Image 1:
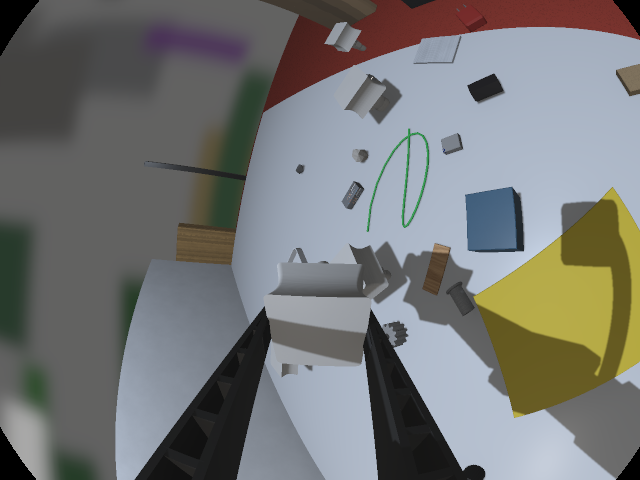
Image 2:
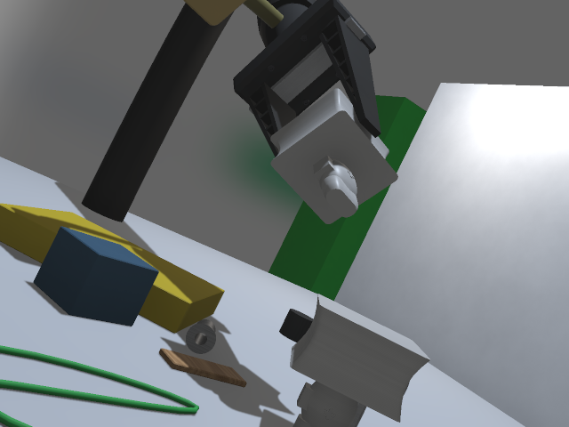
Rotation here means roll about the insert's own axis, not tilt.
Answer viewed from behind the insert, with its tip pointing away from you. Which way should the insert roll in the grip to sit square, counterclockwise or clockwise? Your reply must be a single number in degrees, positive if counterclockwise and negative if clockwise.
-4
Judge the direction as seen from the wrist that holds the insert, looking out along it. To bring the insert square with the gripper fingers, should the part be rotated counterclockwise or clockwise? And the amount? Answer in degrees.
4° clockwise
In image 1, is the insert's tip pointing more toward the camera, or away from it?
Away
